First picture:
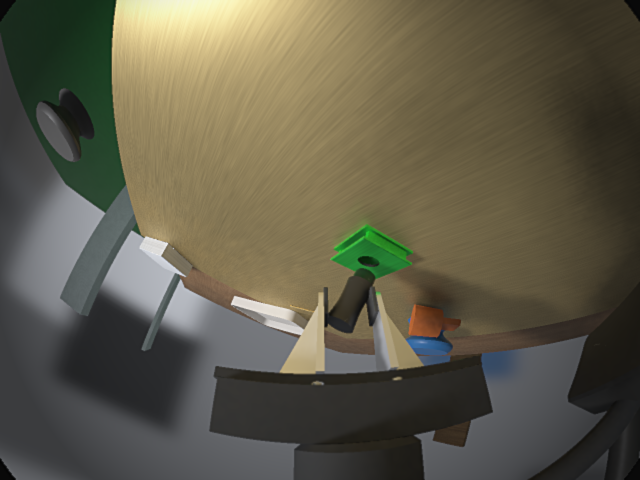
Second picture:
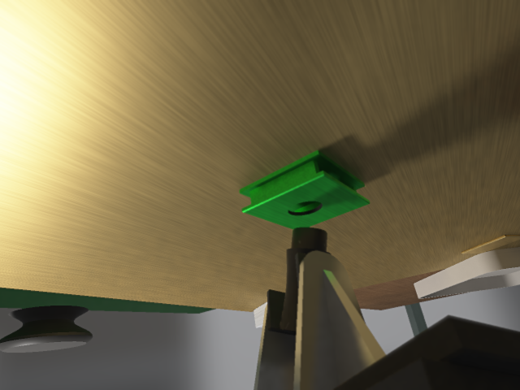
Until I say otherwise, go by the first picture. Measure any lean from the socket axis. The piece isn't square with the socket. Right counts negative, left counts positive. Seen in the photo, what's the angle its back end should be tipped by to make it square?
-12°
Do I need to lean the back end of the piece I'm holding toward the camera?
No.
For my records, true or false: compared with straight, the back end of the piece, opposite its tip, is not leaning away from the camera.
True
